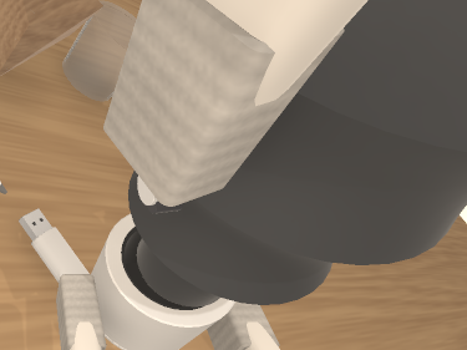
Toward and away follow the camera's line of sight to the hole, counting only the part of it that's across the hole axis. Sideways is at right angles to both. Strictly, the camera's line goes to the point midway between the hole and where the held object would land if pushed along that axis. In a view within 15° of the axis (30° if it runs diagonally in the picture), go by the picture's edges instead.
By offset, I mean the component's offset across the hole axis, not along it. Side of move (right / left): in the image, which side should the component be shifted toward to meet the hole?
Left

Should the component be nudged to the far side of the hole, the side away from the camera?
Yes

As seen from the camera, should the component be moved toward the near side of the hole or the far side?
far

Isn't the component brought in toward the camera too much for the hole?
Yes
